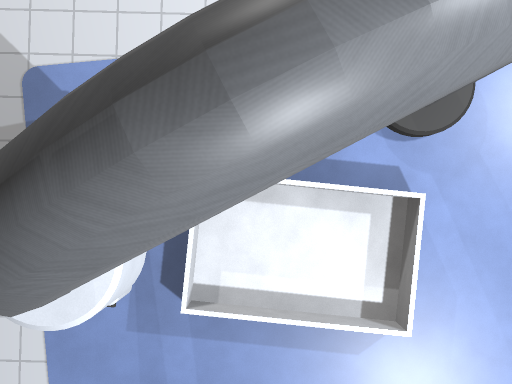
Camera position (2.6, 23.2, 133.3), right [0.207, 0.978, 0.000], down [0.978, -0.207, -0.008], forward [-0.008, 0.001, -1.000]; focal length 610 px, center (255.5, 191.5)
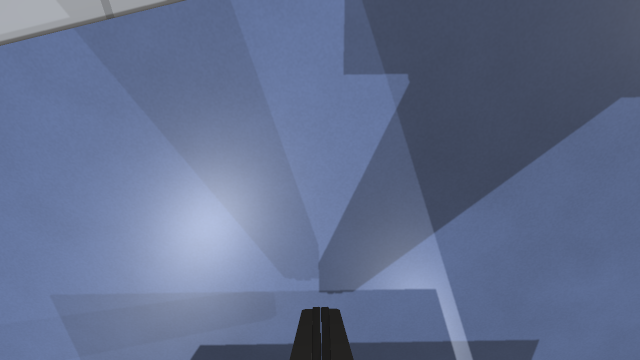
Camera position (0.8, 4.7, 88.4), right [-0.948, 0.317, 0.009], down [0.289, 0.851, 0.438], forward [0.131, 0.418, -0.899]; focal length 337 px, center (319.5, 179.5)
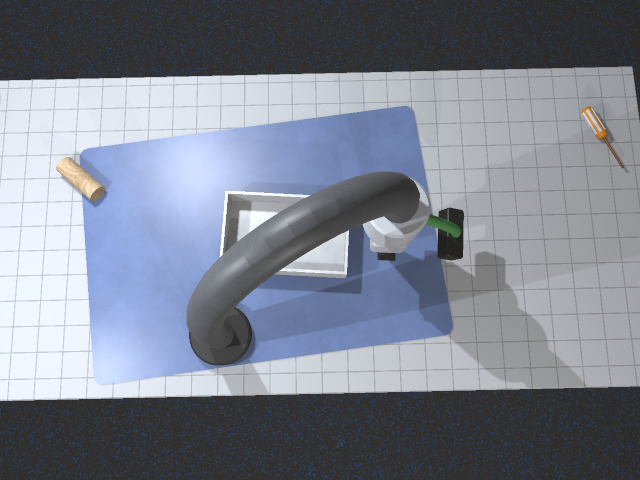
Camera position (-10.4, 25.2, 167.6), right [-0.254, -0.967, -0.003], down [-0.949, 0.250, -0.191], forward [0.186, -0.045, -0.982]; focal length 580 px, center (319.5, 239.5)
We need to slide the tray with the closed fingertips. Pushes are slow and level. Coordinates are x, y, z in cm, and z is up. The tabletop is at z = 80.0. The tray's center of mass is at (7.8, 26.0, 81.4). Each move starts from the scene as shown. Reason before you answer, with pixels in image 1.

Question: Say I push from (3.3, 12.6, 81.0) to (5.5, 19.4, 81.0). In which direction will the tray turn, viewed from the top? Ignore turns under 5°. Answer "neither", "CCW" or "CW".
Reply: Center of mass: (300, 250)
Path: (136, 230) to (219, 239)
Looking along the push, its line passes 0.2 cm left of the center of mass.
That leaves almost no lever to turn it.
Answer: neither

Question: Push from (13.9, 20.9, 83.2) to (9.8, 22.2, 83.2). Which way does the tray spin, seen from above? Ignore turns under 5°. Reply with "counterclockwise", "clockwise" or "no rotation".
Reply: Center of mass: (300, 250)
Path: (256, 338) to (261, 285)
Looking along the push, its line passes 3.0 cm left of the center of mass.
Pushing on the left turns it clockwise.
Answer: clockwise

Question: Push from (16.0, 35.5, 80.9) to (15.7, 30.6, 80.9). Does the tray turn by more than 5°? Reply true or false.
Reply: Center of mass: (300, 250)
Path: (428, 321) to (372, 329)
Looking along the push, its line passes 7.6 cm left of the center of mass.
Pushing on the left turns it clockwise.
Answer: true

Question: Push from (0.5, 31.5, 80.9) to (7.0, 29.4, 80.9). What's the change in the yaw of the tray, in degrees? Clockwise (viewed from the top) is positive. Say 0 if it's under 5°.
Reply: Center of mass: (300, 250)
Path: (345, 153) to (337, 232)
Looking along the push, its line passes 3.0 cm left of the center of mass.
Pushing on the left turns it clockwise.
Answer: 16

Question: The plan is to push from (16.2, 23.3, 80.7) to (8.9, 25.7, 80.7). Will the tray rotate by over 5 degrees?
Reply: Center of mass: (300, 250)
Path: (289, 351) to (298, 262)
The line of the push goes through the center of mass.
That leaves almost no lever to turn it.
Answer: No
